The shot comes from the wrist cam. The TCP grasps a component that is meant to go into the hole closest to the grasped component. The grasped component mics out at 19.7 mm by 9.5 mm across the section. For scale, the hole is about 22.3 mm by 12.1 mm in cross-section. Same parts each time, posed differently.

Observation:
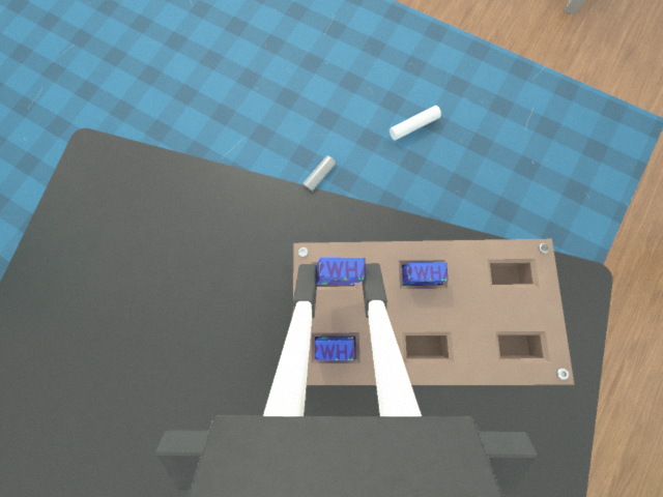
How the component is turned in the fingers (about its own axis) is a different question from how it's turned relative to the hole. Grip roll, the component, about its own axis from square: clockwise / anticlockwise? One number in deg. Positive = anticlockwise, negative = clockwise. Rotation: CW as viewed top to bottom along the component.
0.0
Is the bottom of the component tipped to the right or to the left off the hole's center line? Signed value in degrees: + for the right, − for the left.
-8.4
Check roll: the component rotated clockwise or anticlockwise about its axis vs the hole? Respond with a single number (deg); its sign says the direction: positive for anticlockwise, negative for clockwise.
0.0
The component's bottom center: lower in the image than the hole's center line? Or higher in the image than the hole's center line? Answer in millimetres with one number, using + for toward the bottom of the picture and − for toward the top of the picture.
2
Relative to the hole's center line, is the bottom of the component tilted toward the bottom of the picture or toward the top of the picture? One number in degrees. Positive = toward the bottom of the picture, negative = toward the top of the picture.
0.1
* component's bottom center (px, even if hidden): (335, 275)

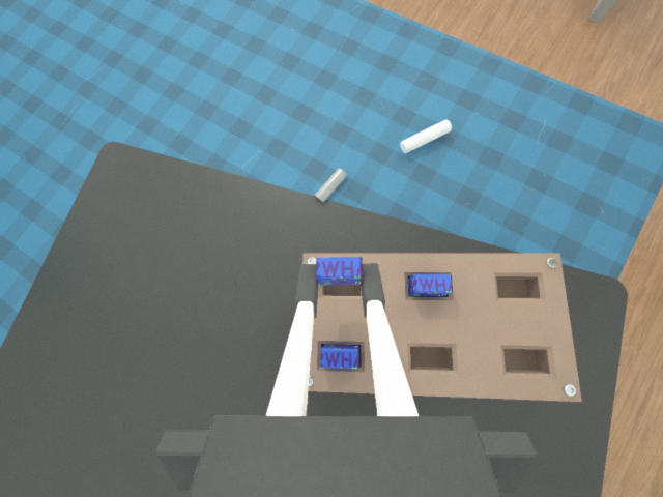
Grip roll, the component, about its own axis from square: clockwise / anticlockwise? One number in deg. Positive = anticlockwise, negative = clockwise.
0.0
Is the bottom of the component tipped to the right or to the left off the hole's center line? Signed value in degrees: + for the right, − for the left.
-2.7
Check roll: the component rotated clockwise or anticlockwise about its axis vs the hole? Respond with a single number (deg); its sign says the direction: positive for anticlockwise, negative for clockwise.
1.6
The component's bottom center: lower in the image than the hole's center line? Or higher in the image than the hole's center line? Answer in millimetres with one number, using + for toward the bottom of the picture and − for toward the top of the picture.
-2
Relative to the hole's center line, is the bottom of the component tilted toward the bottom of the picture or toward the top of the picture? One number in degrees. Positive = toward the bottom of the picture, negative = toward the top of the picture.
-0.2
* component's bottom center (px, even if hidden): (339, 275)

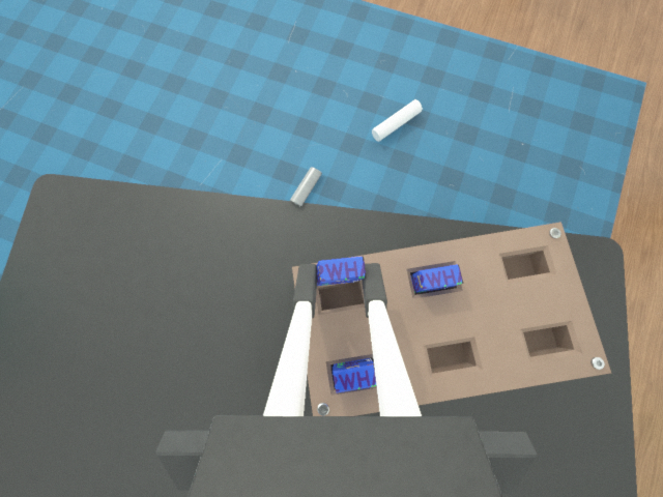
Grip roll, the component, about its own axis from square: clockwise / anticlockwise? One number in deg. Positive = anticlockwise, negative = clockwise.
6.3
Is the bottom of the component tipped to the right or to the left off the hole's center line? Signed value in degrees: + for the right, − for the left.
-8.0
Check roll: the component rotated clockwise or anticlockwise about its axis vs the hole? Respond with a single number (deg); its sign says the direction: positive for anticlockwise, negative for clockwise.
-2.3
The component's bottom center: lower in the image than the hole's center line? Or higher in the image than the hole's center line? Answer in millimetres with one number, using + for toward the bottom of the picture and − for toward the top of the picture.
-10
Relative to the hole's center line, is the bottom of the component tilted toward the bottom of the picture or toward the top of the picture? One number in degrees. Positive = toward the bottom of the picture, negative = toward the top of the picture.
-2.1
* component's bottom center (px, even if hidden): (335, 274)
